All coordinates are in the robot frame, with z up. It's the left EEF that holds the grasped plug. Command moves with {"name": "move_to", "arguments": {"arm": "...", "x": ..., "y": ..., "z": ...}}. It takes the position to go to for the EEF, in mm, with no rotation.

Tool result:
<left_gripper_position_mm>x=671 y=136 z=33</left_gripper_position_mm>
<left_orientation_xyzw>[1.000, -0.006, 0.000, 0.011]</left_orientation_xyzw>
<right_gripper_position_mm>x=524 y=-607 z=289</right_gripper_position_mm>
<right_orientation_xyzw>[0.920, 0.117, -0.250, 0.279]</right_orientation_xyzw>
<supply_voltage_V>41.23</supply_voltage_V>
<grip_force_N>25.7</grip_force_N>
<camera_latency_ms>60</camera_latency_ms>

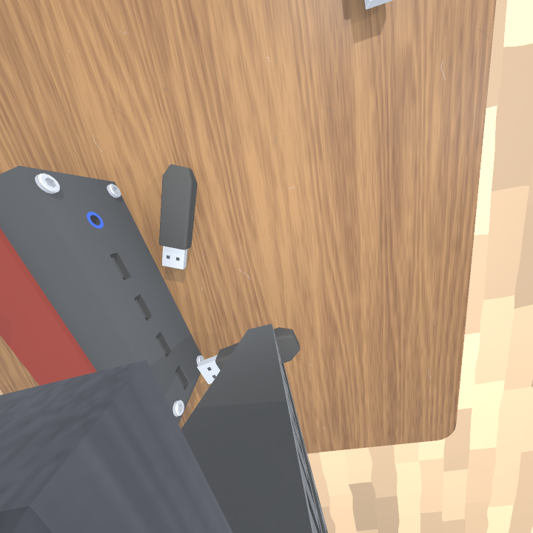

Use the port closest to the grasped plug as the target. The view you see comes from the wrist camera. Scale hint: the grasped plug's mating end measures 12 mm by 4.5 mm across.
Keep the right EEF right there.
{"name": "move_to", "arguments": {"arm": "right", "x": 524, "y": -607, "z": 289}}
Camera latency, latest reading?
60 ms
